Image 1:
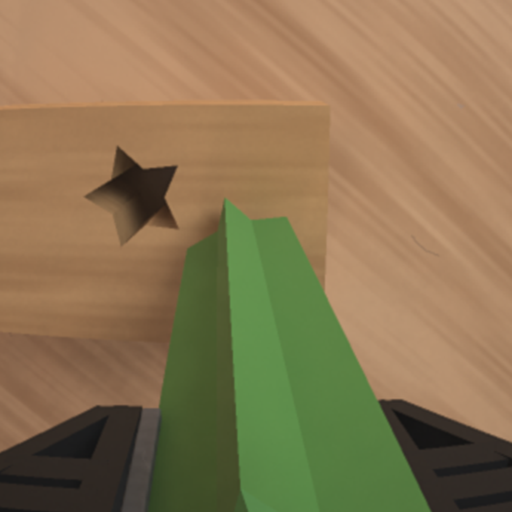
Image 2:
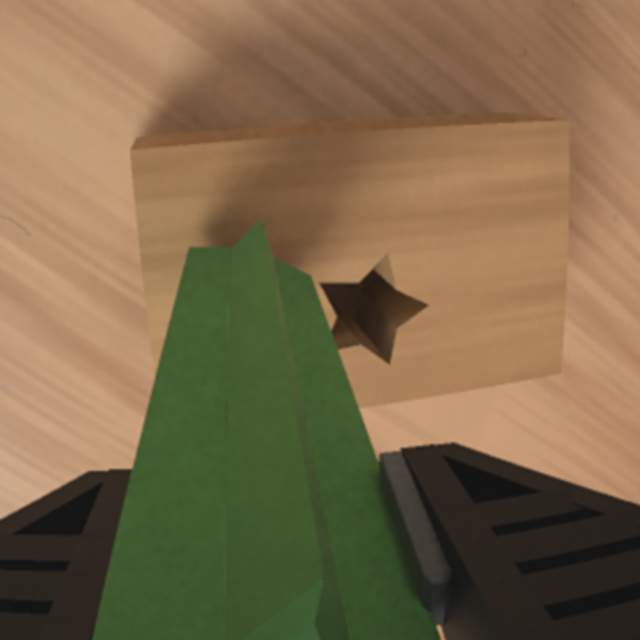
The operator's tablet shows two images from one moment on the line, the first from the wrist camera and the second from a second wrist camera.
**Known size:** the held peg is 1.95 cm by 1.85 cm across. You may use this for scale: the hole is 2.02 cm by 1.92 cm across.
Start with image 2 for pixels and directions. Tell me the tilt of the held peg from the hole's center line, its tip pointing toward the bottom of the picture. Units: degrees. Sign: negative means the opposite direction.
-1
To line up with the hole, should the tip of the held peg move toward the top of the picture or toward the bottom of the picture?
down
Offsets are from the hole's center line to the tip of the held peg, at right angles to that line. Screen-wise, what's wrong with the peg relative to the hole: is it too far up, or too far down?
It's too far up on the screen.
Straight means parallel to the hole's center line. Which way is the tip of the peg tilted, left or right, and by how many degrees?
Right, 6 degrees
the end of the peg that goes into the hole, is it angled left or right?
right
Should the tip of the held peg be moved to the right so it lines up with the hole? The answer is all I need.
yes
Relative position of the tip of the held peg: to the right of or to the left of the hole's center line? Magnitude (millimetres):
left, 21.2 mm
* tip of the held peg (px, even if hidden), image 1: [241, 246]
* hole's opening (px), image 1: [135, 197]
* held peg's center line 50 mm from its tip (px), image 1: [258, 368]
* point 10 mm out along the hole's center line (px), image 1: [121, 208]
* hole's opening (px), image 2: [370, 312]
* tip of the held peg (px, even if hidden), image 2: [245, 278]
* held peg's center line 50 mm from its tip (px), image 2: [252, 429]
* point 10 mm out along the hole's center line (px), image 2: [388, 332]
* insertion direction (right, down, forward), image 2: [-0.15, -0.20, 0.97]
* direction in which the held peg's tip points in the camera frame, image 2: [-0.05, -0.21, 0.98]
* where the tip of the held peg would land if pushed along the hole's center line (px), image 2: [244, 274]
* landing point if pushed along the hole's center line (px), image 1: [242, 243]
